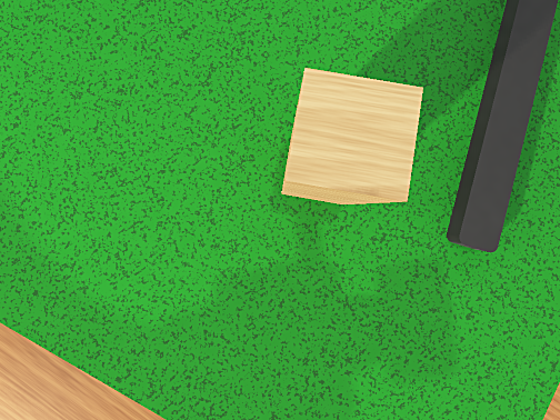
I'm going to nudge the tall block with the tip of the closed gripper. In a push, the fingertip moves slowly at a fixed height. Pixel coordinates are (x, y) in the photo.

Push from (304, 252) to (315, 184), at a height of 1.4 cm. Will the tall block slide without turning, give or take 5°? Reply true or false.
true
